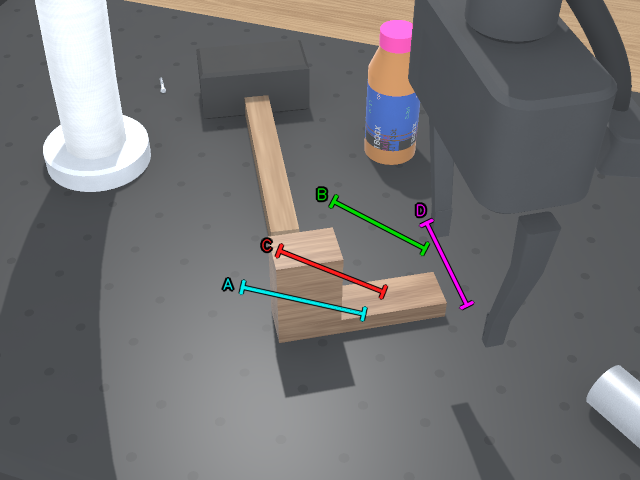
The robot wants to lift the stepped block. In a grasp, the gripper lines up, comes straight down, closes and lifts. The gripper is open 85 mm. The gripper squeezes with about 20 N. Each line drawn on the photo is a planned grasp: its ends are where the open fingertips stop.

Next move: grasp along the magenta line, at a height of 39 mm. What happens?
The fingers miss it, and close on air.
